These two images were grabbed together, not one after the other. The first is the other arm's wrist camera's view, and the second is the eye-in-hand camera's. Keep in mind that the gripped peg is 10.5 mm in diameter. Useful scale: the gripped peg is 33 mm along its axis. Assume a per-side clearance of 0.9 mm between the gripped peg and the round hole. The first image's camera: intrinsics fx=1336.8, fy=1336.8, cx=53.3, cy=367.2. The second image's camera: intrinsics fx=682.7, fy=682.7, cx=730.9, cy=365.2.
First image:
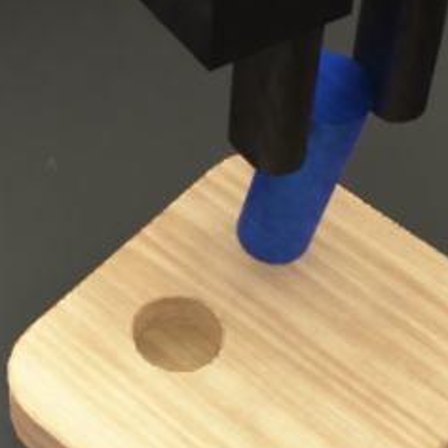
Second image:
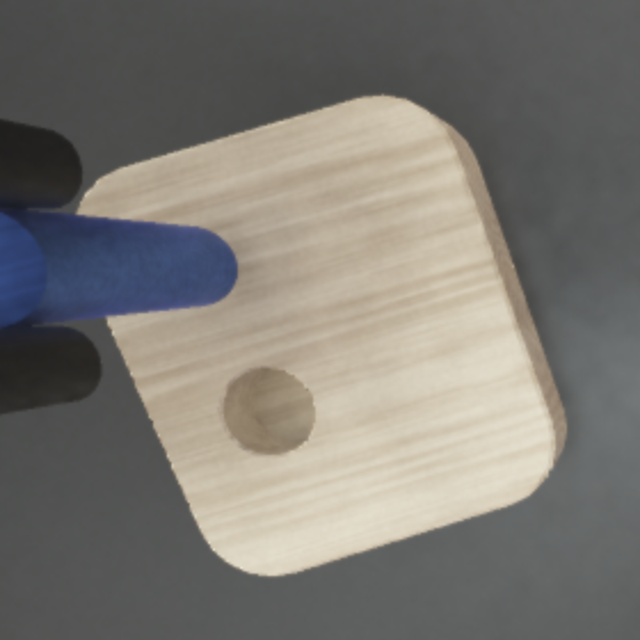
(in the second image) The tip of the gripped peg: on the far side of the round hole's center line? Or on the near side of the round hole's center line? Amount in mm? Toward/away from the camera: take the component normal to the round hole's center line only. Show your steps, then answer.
The second image: tip at (192, 266), round hole at (268, 412)
The first image: tip at (273, 232), round hole at (178, 332)
Let g be the gap along the axis, d the offset away from the second image's camera, and s the offset downward in the second image
s ≈ -20.6 mm
In the second image it looks 1.0 mm out along the axis: 0.53 g + 0.84 d + 0.15 s = 1.0
In the first image it looks 11.1 mm across the axis (right is positive): -0.74 d - 0.67 s = 11.1
Solving: g = 1.9 mm, d = 3.7 mm
Answer: 3.7 mm to the far side

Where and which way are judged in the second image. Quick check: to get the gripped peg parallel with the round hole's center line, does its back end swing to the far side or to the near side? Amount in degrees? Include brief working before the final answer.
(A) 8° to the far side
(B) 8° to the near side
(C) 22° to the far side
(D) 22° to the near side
If it were straight, the gripped peg would be seen about 34° from end-on
It's seen about 26° from end-on
Its back end leans 34 - 26 = 8° to the near side, so its tip points to the far side
Answer: A

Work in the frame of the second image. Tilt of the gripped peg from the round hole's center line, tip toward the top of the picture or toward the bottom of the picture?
Up

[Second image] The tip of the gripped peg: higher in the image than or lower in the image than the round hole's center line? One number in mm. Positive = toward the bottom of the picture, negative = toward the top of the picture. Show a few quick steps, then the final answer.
Tip at (192, 266), round hole at (268, 412)
Gap along the axis ≈ 1.8 mm
Pushed straight in, it lands at (202, 266)
Its miss has a component of 154.6 px toward the top of the picture
Scale that way ≈ 7.51 px/mm
Offset = 154.6 / 7.51 = 20.6 mm
Answer: -20.6
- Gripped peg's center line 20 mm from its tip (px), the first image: (306, 150)
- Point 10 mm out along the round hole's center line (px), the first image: (184, 289)
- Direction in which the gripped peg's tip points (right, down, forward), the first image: [-0.06, 0.42, 0.91]
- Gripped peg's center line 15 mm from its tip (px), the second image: (115, 267)
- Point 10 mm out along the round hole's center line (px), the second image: (219, 428)
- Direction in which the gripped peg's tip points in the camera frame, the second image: [-0.20, -0.14, 0.97]
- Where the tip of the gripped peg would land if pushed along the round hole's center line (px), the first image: (271, 240)
